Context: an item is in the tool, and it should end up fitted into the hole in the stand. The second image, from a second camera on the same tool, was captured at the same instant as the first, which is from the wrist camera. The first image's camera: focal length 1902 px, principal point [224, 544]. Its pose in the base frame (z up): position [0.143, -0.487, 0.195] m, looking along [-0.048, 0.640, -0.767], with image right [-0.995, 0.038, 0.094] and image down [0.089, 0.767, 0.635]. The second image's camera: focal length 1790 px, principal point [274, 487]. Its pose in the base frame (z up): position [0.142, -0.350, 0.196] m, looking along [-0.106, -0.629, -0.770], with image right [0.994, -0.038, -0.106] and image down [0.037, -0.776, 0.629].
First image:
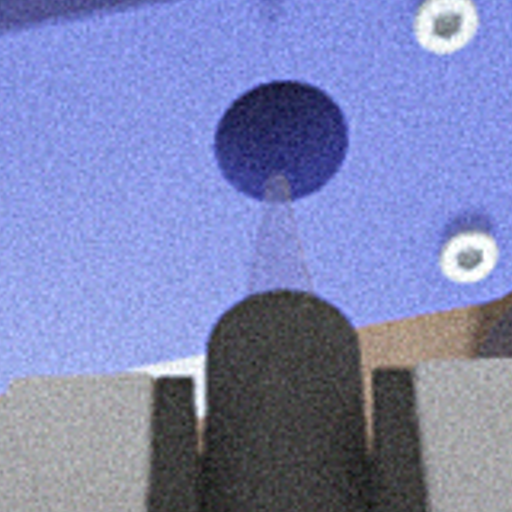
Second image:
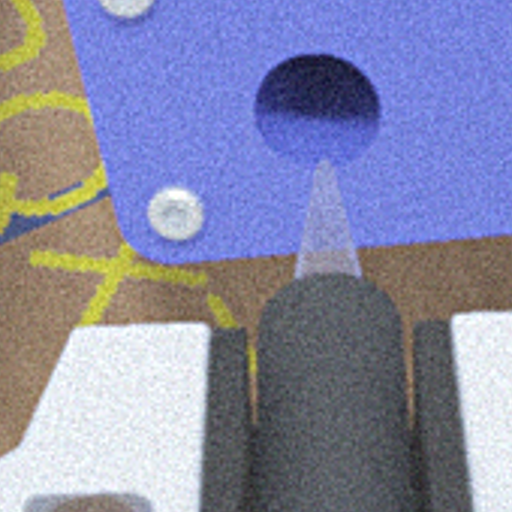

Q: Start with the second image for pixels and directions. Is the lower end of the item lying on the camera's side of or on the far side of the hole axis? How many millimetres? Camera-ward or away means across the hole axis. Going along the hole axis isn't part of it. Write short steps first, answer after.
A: The second image: tip at [324, 166], hole at [317, 112]
The first image: tip at [276, 180], hole at [281, 142]
Let g be the gap along the axis, d the offset away from the second image's camera, and s the offset to the right in the second image
s ≈ 1.3 mm
In the second image it looks 3.9 mm out along the axis: 0.47 g + 0.88 d - 0.01 s = 3.9
In the first image it looks 2.5 mm out along the axis: 0.48 g - 0.82 d - 0.32 s = 2.5
Solving: g = 7.1 mm, d = 0.6 mm
Final answer: 0.6 mm to the far side
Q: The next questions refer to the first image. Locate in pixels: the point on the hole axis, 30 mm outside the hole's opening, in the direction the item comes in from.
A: [336, 365]
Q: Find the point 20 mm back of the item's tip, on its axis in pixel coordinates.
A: [281, 330]
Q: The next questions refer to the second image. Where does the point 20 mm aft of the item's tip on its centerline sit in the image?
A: [329, 310]
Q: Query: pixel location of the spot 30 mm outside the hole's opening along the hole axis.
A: [279, 320]
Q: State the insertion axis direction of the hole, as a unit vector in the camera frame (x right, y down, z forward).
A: [0.11, -0.63, 0.77]
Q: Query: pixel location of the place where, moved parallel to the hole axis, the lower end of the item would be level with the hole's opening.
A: [331, 122]
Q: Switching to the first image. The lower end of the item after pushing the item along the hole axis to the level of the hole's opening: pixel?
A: [265, 133]
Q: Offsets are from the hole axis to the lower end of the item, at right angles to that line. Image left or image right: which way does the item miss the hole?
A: Image left
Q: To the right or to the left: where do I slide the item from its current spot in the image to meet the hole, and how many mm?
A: To the right, 1.0 mm
